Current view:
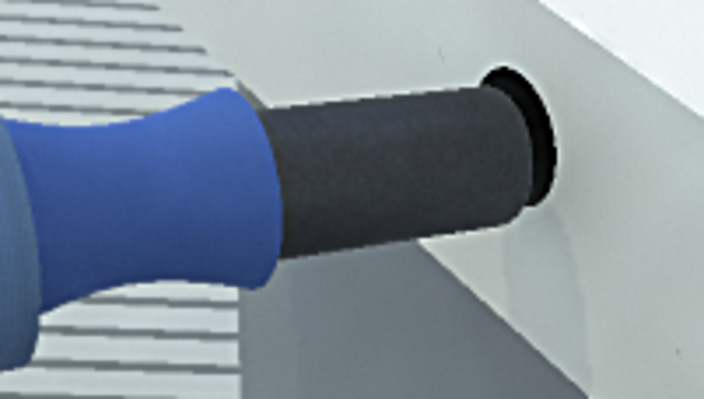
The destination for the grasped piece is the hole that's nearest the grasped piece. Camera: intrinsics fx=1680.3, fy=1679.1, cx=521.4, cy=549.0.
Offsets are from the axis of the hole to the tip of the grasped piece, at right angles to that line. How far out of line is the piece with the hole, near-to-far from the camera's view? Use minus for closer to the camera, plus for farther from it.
-2 mm
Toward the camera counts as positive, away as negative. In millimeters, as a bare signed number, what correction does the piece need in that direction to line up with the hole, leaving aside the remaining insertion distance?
-2
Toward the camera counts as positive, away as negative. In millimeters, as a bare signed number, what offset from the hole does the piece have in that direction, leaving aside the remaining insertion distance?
2
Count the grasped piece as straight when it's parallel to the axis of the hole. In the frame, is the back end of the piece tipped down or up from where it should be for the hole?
up
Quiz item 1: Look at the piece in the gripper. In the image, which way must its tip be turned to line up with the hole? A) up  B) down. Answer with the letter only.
A
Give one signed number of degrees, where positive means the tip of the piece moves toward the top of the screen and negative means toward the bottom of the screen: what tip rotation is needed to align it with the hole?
7
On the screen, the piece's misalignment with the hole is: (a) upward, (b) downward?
(b) downward
